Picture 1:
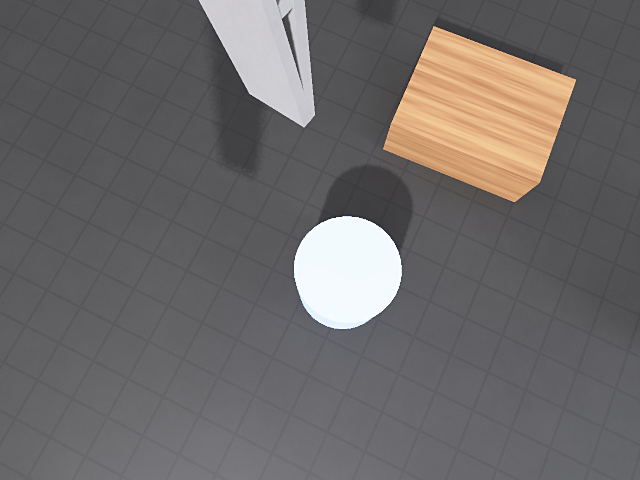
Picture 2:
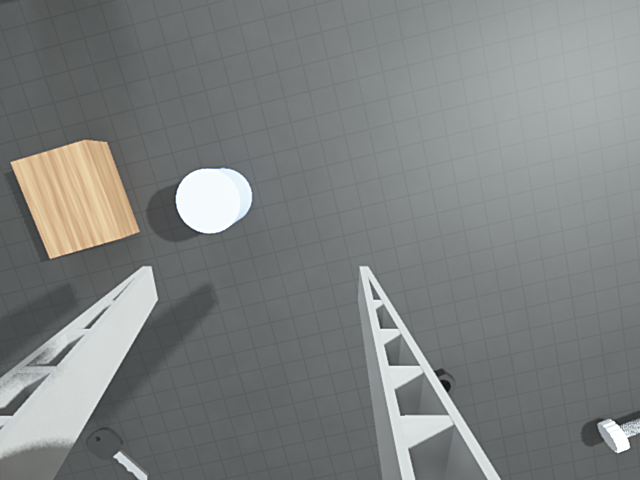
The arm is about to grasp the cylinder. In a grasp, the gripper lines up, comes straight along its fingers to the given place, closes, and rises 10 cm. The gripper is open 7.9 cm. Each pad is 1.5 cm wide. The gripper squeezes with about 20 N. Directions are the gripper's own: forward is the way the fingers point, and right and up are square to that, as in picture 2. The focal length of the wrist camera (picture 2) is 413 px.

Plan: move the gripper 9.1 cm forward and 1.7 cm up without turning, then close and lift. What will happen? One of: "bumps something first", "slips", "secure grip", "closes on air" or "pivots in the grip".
bumps something first

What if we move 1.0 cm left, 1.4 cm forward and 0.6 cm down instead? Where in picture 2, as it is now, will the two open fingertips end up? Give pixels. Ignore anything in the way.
(144, 279) and (330, 278)

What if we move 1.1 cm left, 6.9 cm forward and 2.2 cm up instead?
(173, 177) and (327, 177)
